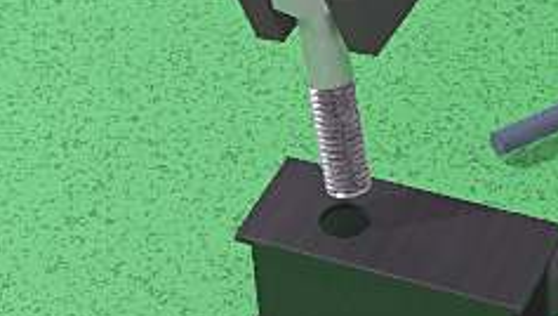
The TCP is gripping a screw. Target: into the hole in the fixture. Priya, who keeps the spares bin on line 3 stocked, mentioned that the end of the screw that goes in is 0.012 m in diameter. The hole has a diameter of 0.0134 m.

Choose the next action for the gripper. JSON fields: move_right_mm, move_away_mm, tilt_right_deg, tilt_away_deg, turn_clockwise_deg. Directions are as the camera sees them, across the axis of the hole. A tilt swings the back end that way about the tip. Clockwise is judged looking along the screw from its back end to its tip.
{"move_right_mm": -1.7, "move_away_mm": -2.3, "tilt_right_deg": 5, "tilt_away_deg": -16, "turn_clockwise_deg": 0}
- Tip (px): [349, 188]
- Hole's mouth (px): [344, 220]
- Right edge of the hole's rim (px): [370, 218]
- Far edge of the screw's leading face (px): [349, 178]
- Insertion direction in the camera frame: [0.03, 0.72, 0.69]
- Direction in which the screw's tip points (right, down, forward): [0.14, 0.87, 0.48]
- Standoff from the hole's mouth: 8.7 mm
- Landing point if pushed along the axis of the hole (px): [351, 213]
